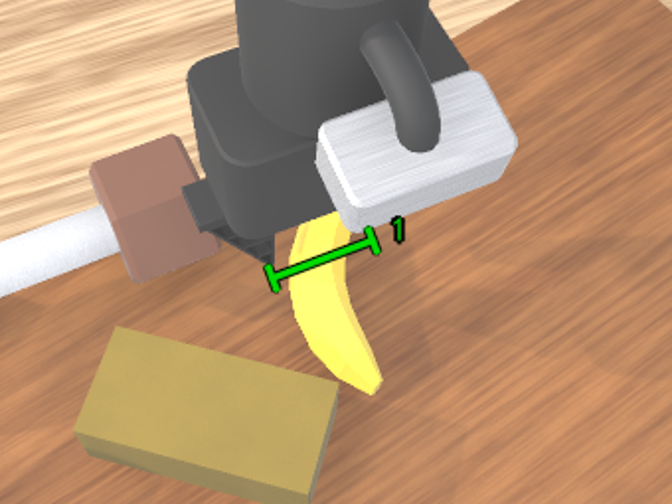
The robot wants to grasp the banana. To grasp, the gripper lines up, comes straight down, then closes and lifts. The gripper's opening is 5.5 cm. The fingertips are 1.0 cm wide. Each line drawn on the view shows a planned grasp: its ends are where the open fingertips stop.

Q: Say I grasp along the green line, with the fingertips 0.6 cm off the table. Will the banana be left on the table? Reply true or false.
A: false
